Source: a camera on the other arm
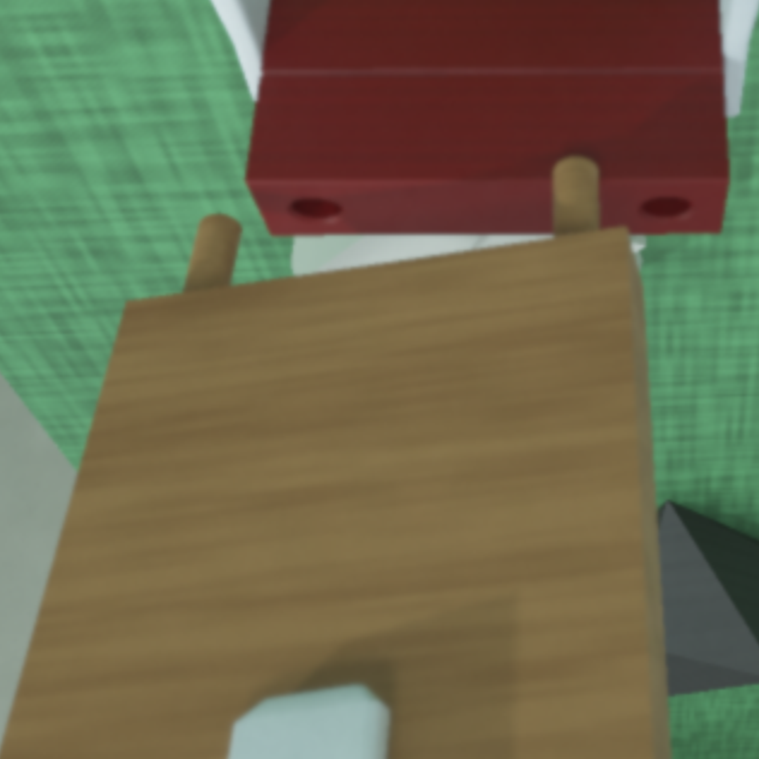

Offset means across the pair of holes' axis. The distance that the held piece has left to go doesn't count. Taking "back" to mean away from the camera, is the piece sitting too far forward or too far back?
too far forward

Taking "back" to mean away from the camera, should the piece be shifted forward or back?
back

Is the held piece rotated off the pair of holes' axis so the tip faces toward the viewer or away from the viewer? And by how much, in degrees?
Away, 16°

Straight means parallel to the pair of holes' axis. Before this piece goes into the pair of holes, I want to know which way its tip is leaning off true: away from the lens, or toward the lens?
Away from the lens

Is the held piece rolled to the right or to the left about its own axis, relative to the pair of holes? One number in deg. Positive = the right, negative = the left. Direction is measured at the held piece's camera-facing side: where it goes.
-11

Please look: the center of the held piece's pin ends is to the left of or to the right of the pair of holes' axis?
Left

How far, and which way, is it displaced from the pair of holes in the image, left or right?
12.1 mm left

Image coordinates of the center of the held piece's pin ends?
(395, 197)

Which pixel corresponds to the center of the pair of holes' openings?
(491, 210)

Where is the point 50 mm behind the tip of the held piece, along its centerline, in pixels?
(353, 571)

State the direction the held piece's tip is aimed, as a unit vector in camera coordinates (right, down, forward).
[-0.02, -0.71, 0.71]

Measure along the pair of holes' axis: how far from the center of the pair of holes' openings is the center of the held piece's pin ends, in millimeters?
2.5 mm

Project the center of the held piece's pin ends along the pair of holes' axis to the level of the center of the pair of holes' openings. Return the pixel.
(396, 179)

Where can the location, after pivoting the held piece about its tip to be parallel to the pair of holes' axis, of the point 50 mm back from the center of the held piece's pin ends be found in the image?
(362, 618)
